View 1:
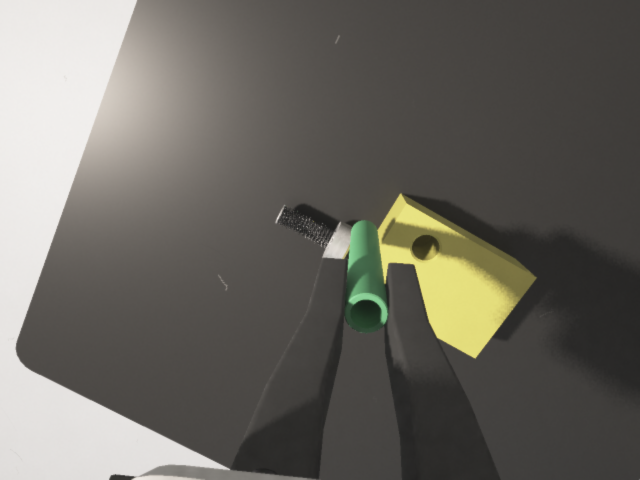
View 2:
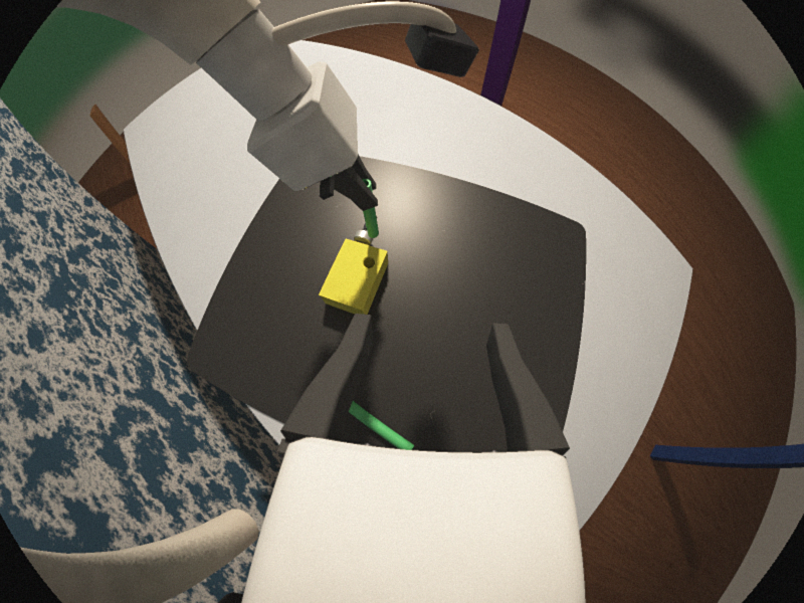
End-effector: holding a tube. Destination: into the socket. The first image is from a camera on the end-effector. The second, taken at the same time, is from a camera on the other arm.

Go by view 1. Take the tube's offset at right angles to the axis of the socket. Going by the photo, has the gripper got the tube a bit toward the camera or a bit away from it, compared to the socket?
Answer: A bit toward the camera, 19 mm.

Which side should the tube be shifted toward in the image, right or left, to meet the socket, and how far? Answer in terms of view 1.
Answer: Right, 26 mm
